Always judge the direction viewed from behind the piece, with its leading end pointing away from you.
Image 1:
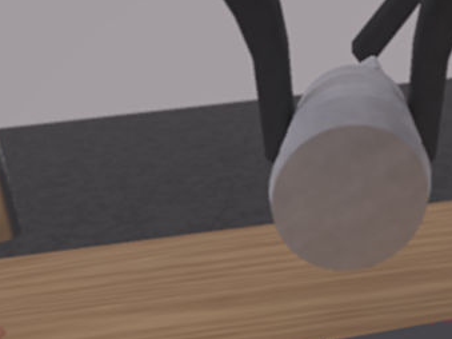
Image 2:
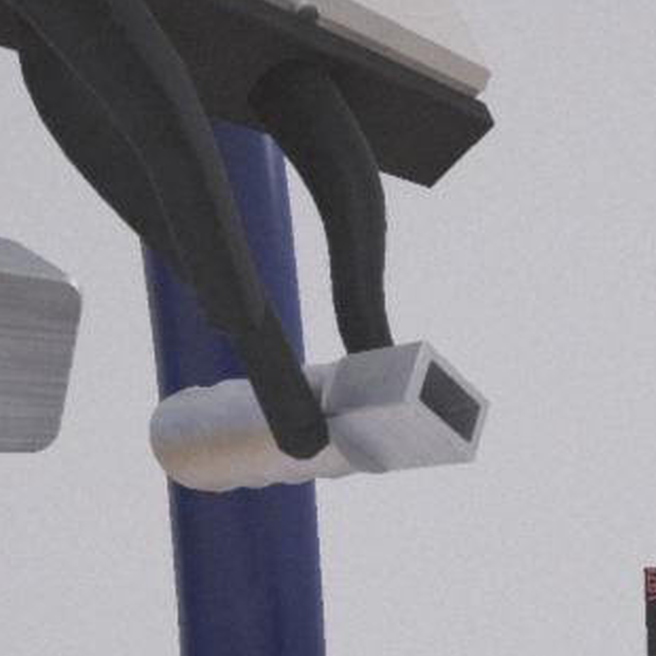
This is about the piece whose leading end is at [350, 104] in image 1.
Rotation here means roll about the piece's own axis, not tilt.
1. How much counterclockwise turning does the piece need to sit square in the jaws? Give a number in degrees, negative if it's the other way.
-30

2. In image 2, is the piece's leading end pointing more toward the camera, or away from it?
toward
